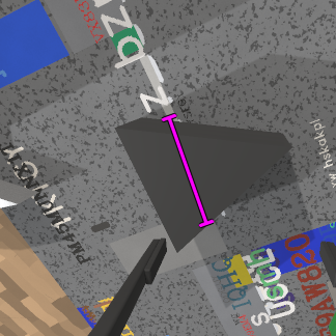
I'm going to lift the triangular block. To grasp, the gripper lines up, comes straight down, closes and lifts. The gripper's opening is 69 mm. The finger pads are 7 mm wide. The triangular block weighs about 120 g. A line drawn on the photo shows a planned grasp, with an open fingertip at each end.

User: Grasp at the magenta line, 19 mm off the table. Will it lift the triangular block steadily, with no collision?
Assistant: Yes.
